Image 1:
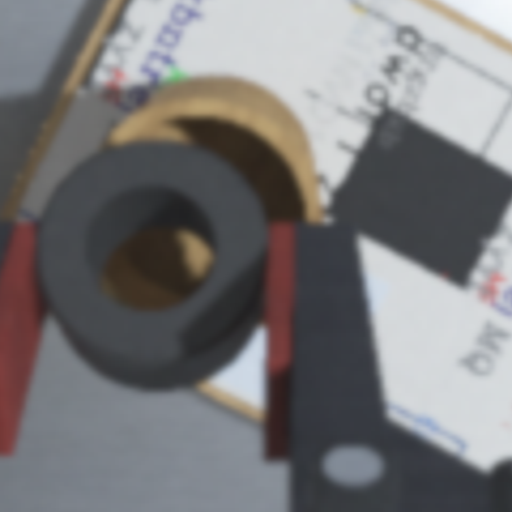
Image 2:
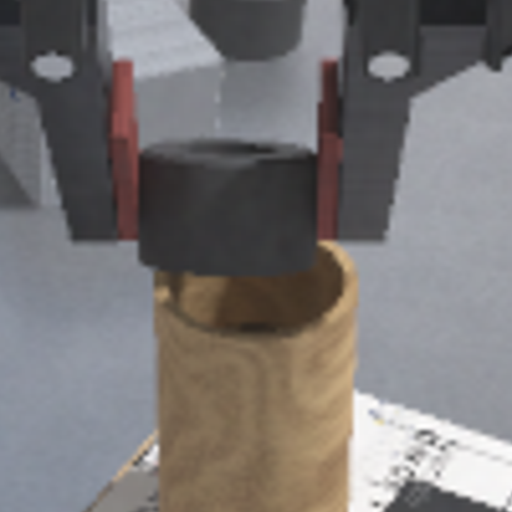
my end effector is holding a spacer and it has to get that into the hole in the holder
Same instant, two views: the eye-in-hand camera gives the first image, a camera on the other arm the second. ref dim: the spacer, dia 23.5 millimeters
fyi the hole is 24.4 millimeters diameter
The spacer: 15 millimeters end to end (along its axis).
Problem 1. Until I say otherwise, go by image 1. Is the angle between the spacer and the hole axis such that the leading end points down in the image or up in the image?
down

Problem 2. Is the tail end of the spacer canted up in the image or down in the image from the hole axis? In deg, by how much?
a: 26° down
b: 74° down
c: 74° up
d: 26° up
d

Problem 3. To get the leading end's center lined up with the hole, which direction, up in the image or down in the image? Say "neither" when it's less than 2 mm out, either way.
up

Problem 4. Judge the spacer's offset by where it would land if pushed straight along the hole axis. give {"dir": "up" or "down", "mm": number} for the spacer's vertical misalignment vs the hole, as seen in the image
{"dir": "down", "mm": 5.6}

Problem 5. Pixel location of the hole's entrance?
(198, 223)

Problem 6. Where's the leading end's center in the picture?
(159, 285)

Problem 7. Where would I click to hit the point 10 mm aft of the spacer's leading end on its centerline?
(153, 261)

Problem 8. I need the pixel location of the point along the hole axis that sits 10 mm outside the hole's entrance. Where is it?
(193, 238)

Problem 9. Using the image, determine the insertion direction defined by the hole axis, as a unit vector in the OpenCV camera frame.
[0.01, -0.20, 0.98]

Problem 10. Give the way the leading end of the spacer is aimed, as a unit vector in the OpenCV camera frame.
[0.00, 0.25, 0.97]

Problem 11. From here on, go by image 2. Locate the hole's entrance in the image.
(255, 278)

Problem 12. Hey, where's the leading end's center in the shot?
(227, 261)

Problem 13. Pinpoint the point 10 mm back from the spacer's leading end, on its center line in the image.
(228, 186)

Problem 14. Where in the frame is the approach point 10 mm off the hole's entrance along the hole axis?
(256, 217)

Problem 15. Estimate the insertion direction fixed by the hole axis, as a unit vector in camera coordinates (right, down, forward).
[0.01, 0.81, 0.58]

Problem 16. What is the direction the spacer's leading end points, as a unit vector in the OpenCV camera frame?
[-0.02, 0.99, 0.17]

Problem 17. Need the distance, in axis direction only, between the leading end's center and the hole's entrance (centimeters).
0.69 cm

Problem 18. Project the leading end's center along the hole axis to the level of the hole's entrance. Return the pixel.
(227, 303)

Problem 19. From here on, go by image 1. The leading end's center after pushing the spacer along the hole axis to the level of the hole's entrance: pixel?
(164, 273)
